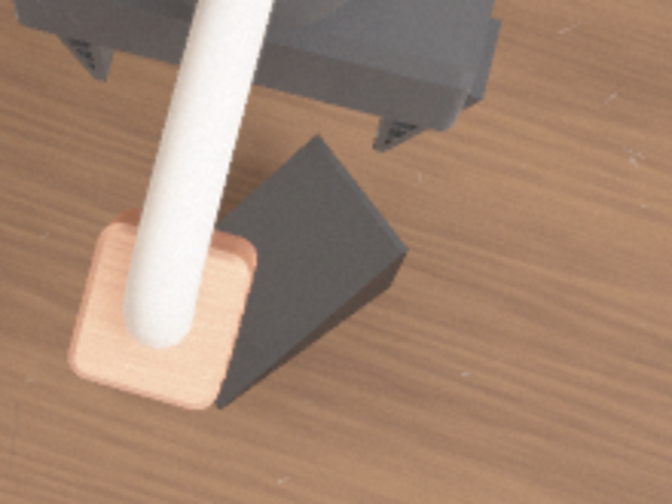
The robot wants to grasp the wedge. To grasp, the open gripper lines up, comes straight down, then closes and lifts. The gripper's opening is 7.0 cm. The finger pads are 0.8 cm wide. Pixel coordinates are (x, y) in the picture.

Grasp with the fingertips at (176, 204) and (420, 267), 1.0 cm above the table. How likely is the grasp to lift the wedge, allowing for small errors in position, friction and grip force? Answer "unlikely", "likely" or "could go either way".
could go either way
